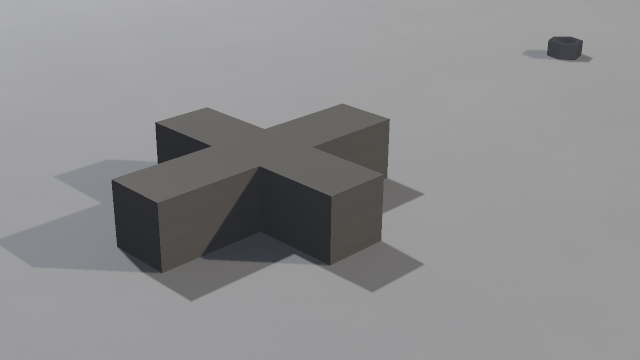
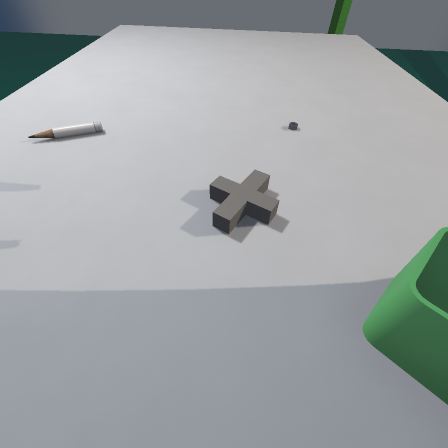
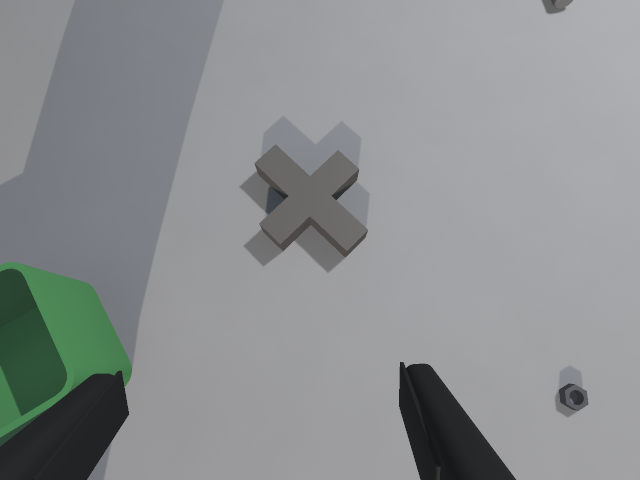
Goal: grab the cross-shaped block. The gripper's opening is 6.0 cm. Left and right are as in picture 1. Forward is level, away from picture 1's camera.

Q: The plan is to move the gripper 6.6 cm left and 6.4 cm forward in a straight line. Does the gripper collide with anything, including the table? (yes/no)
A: no
